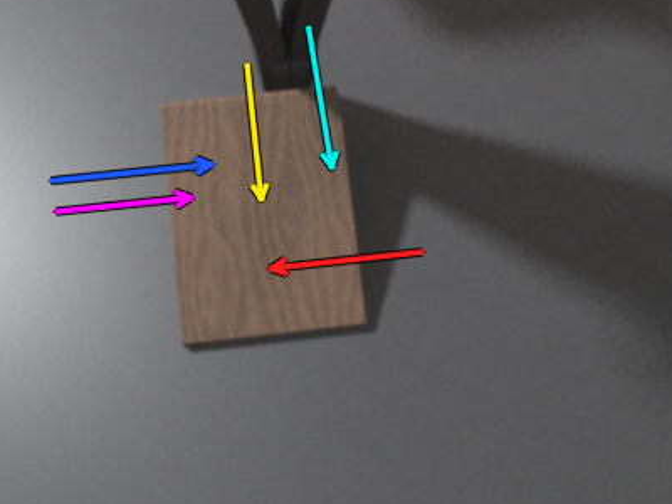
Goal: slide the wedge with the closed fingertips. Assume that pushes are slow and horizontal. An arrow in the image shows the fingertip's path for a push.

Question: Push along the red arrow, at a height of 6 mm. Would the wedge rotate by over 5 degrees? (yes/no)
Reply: yes
